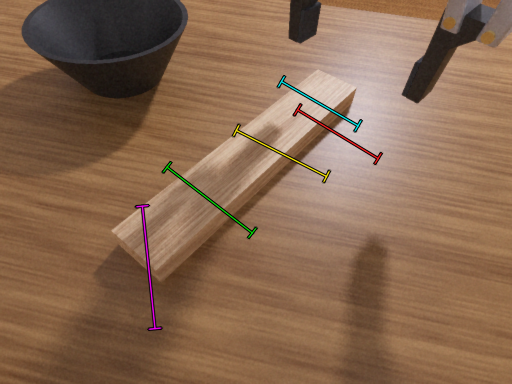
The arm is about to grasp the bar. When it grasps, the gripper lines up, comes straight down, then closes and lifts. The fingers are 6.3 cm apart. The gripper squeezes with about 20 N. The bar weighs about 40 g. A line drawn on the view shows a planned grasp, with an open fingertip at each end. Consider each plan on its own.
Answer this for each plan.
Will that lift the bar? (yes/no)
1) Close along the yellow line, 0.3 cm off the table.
yes
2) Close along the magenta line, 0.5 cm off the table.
no
